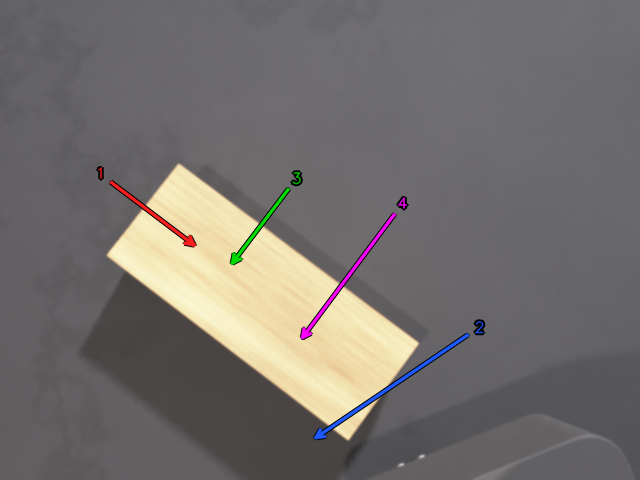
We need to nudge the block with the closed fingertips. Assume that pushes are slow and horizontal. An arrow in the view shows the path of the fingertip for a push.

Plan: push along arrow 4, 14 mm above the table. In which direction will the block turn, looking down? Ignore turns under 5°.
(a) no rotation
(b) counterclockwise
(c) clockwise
c
